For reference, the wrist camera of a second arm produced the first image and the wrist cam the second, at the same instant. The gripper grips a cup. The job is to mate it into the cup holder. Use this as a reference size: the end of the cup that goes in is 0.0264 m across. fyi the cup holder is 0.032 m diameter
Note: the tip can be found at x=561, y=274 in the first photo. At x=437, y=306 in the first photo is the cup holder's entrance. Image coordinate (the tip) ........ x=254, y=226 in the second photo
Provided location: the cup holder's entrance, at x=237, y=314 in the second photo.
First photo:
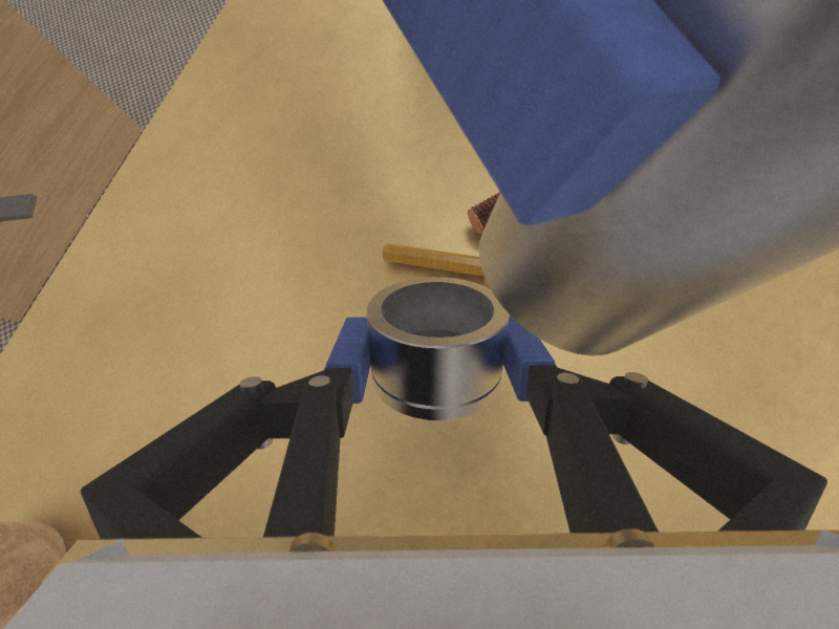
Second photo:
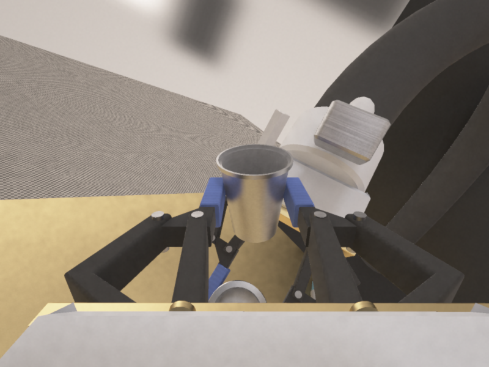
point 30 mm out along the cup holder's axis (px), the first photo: x=439, y=200
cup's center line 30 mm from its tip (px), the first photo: x=765, y=66
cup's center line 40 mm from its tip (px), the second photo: x=254, y=167
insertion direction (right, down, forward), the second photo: [0.01, 0.47, 0.88]
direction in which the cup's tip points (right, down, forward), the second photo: [0.03, 0.86, 0.50]
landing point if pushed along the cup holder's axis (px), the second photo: x=253, y=239
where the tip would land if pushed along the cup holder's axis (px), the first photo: x=533, y=424

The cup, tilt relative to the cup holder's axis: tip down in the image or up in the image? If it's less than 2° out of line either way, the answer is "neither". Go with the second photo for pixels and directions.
down

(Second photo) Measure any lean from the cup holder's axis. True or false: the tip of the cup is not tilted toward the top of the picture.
True

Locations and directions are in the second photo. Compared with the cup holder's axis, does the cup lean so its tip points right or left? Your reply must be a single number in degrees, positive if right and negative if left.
1

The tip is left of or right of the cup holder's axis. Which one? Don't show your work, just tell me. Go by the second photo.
right

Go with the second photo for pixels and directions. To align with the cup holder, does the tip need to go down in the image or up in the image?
down

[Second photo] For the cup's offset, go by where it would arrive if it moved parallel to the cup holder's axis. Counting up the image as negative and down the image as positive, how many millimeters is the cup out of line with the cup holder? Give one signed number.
-46.9 mm

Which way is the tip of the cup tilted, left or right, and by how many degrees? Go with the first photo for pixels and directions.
Left, 22 degrees

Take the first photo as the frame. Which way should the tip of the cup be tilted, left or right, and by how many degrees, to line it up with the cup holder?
Right, 22 degrees
